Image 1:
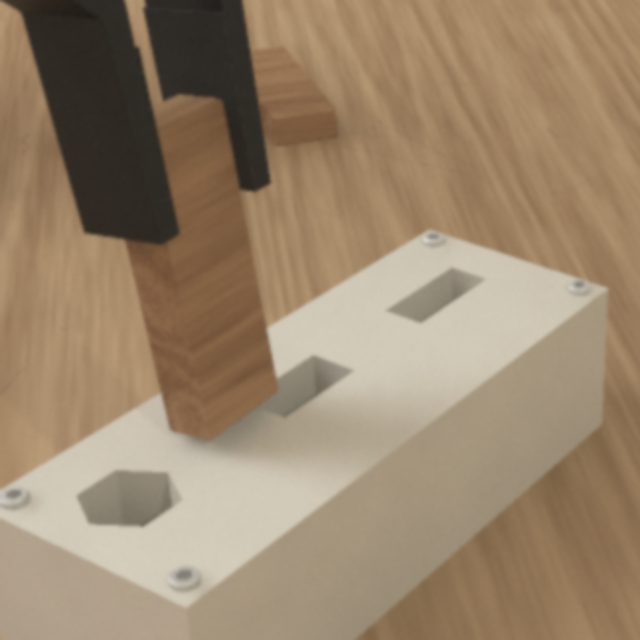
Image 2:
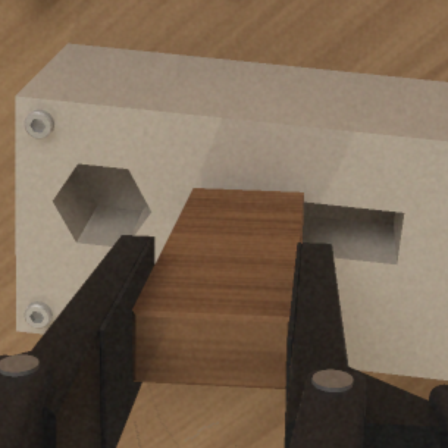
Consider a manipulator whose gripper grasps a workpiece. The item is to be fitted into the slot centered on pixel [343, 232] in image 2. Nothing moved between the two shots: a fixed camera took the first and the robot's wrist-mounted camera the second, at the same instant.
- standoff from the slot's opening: 2.6 mm
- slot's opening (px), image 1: [299, 385]
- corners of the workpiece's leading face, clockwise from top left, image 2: [196, 190], [300, 194], [299, 239], [196, 235]
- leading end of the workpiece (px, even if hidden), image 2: [248, 215]
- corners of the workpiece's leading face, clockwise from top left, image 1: [174, 432], [240, 386], [275, 393], [211, 440]

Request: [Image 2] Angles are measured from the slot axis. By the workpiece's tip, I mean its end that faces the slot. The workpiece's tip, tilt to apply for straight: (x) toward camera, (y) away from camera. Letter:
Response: x

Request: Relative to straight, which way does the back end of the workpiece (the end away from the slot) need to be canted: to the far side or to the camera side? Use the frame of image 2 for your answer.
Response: Far side

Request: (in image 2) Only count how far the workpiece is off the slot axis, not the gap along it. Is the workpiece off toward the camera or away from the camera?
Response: toward the camera
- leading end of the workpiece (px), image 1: [226, 412]
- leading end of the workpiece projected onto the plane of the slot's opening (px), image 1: [227, 422]

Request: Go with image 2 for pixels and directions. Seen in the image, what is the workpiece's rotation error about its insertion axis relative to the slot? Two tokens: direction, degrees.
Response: anticlockwise 4
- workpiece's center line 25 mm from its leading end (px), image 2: [237, 253]
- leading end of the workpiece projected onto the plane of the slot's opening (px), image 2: [249, 210]

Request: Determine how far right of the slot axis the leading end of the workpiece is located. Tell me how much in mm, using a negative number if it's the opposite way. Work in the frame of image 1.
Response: -16.8

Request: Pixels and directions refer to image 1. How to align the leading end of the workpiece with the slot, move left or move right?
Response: right
